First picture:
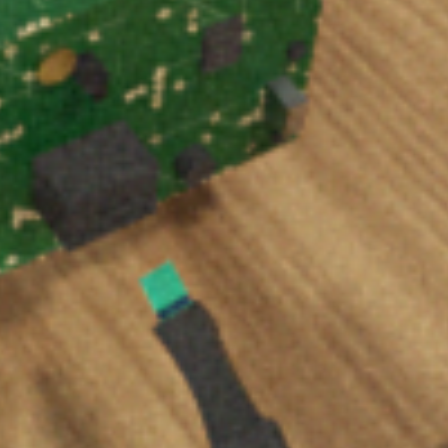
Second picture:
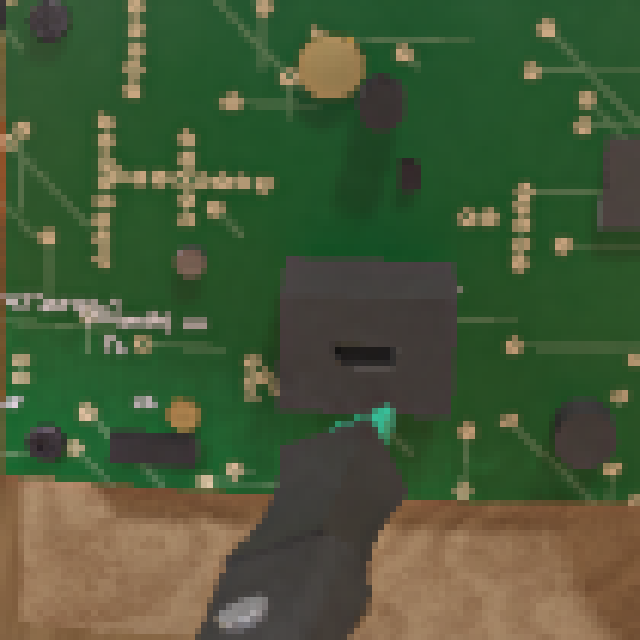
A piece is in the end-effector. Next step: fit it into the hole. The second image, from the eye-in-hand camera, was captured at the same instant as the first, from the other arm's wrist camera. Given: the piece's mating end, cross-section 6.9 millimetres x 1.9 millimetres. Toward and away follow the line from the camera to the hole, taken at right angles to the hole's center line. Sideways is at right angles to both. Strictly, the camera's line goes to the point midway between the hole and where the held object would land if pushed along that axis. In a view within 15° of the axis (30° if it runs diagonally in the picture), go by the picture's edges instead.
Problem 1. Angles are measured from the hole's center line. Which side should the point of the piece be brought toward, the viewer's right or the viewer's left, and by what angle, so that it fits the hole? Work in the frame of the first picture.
The viewer's left, 8°
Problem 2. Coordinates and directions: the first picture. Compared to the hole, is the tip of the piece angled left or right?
Right.
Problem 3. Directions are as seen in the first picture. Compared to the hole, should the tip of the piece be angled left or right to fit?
Left.
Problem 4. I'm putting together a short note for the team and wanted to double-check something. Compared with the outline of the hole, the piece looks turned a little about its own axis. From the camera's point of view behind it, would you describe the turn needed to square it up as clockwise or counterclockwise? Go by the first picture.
Clockwise
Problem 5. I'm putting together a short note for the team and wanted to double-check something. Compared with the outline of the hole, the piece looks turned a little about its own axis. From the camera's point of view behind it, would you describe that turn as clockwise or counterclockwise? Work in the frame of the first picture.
Counterclockwise
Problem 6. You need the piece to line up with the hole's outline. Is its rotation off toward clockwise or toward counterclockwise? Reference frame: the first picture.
It's off toward counterclockwise.
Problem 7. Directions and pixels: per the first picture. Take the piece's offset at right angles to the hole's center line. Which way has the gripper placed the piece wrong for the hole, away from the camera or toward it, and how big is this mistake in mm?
Away from the camera, 1.4 mm.
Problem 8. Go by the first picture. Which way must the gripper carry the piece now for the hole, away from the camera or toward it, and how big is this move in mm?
Toward the camera, 1.4 mm.
